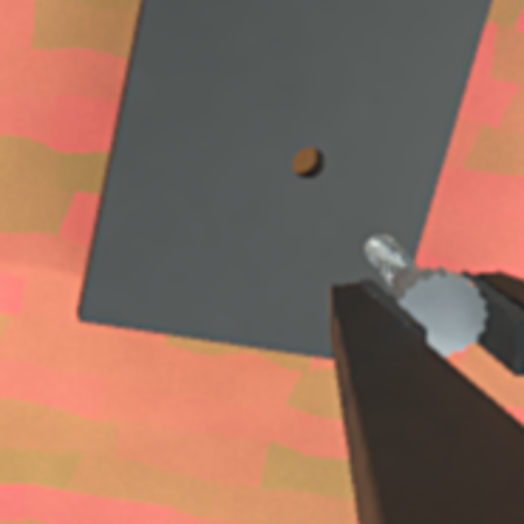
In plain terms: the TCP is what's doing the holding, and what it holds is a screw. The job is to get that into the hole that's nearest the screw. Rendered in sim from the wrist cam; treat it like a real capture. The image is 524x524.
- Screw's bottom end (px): (379, 248)
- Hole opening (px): (308, 163)
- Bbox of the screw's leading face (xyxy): [364, 234, 395, 262]
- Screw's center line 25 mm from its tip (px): (429, 303)
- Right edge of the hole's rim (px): (324, 163)
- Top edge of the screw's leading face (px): (381, 233)
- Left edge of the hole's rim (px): (292, 163)
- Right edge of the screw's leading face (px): (395, 248)
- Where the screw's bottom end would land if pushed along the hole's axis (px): (308, 190)
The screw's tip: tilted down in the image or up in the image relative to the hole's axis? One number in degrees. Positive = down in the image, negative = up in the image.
+2.8
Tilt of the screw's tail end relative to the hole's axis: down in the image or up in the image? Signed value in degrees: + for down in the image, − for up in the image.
-2.8
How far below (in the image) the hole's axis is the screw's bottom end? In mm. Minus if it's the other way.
+4.4
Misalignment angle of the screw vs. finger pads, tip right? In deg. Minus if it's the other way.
+8.0
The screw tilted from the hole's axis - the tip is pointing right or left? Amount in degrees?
Right, 8.3°
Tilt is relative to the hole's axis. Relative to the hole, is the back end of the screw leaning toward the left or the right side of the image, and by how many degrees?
Toward the left side, 8.3 degrees
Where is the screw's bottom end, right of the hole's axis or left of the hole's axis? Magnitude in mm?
Right, 0.5 mm
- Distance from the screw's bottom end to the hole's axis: 4.5 mm
